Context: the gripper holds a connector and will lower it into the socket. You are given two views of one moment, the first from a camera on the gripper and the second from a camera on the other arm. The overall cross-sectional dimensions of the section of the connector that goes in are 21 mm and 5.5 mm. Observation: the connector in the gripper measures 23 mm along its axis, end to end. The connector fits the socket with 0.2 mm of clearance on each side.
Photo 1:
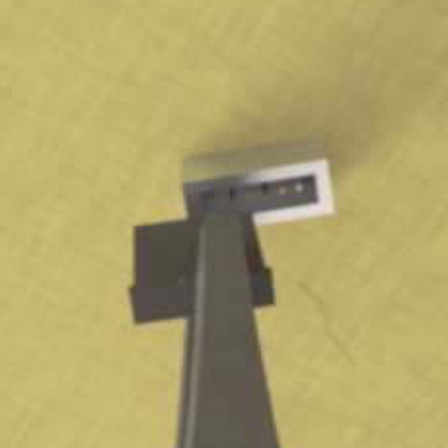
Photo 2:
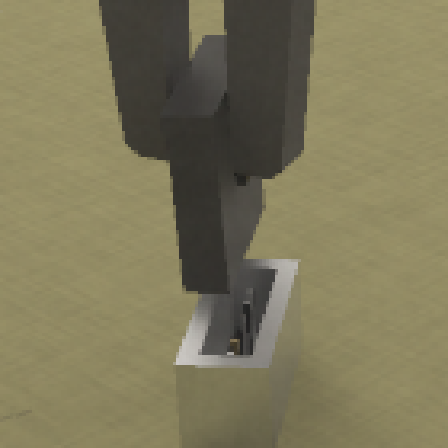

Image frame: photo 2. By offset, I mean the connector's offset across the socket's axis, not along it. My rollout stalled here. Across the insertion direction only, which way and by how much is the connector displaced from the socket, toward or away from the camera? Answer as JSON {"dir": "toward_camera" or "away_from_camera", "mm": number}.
{"dir": "away_from_camera", "mm": 12.5}
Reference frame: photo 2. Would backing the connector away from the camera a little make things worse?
Yes
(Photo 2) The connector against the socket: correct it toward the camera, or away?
toward the camera
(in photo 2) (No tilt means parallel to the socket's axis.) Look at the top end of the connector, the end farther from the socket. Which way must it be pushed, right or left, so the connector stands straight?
Right
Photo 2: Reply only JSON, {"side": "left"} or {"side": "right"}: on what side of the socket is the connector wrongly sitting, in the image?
{"side": "left"}
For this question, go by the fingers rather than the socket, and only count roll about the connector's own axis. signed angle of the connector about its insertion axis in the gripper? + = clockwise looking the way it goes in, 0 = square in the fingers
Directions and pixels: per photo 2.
-16°
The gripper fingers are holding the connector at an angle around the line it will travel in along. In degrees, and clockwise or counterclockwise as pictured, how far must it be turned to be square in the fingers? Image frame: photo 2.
16 degrees, clockwise
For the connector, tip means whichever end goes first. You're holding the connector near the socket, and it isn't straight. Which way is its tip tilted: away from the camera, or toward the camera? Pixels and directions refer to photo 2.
away
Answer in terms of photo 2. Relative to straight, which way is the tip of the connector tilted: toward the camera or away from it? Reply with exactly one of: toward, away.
away
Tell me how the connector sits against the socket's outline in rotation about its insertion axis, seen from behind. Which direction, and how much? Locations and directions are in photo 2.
Clockwise, 3 degrees
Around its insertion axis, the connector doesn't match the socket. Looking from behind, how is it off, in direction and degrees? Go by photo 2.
Clockwise by 3°
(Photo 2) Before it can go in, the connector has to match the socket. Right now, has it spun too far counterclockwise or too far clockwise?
clockwise
